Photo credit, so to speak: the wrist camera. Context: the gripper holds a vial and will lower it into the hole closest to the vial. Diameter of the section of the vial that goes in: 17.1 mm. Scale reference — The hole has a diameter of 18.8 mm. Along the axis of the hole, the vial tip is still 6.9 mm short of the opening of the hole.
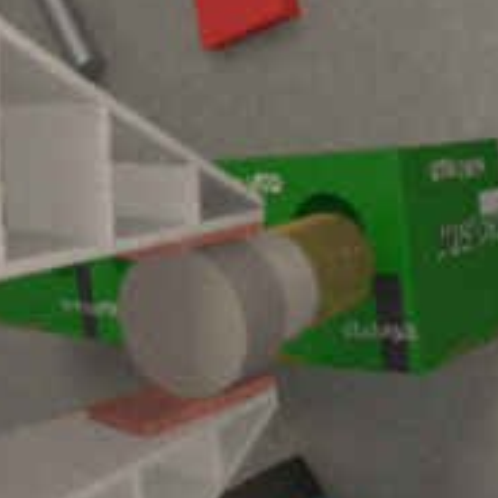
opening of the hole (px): (328, 243)
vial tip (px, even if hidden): (331, 260)
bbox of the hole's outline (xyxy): [289, 192, 368, 292]
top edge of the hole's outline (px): (315, 193)
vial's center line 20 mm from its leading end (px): (277, 282)
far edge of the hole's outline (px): (291, 252)
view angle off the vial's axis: 27°
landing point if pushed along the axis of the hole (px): (355, 254)

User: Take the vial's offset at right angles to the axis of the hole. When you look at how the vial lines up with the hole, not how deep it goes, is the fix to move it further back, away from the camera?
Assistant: Yes

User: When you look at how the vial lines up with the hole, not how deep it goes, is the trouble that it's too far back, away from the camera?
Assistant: No

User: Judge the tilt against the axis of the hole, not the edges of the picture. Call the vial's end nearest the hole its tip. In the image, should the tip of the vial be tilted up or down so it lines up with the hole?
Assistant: down

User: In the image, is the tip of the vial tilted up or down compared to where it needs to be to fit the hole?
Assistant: up

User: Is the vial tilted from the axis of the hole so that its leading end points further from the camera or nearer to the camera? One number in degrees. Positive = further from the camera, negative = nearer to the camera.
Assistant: 13

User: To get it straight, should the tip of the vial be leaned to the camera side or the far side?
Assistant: Lean it 13° to the camera side.
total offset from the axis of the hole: 6.5 mm
